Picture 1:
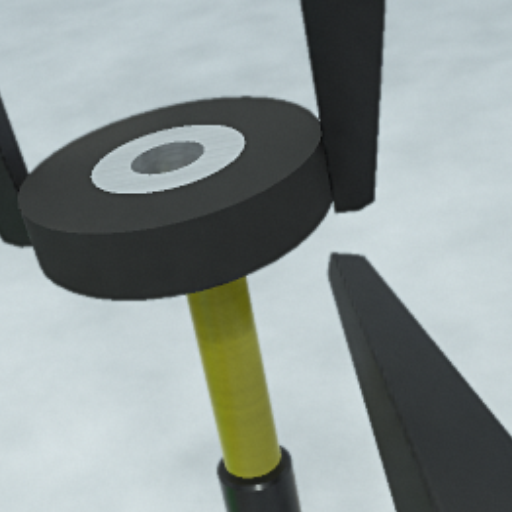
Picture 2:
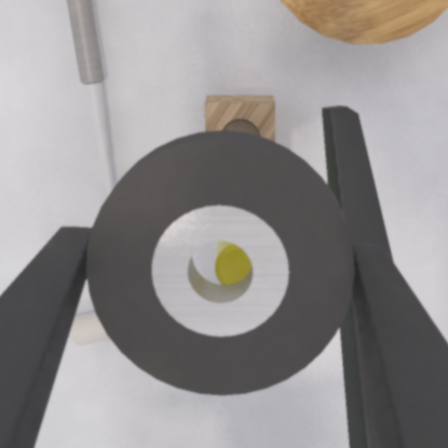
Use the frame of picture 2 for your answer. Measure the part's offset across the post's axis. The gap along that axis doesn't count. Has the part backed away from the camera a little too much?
No
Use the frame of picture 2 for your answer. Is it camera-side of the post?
Yes.
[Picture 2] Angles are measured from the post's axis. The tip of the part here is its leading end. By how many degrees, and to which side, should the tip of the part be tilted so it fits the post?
2° to the left
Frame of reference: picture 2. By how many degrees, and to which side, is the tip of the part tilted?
2° to the right
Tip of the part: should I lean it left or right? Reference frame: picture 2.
Left.
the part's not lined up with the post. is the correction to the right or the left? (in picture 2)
to the right
